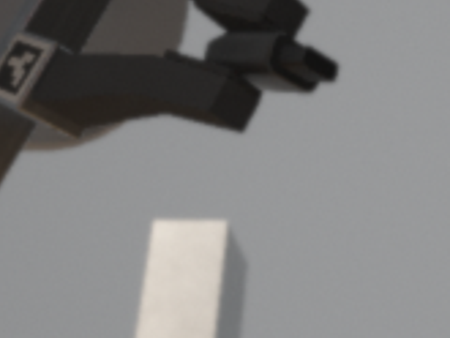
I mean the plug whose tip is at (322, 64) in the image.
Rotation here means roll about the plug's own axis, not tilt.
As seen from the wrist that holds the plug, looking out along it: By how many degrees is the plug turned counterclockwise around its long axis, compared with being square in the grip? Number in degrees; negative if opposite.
-8
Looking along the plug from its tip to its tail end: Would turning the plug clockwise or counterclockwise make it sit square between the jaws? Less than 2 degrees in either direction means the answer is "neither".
Clockwise
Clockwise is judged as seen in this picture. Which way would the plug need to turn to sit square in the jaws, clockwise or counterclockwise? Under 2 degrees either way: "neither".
Clockwise
